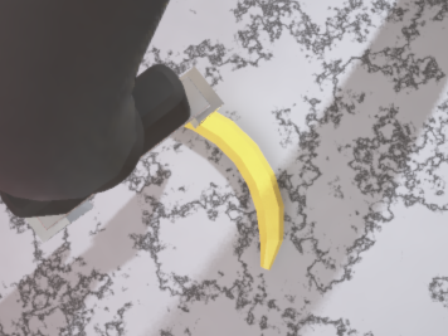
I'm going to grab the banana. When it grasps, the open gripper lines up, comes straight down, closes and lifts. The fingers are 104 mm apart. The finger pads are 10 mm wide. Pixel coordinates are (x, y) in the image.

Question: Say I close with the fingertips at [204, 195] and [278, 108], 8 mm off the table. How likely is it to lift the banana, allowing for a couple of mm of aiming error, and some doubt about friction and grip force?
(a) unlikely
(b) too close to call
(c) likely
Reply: c
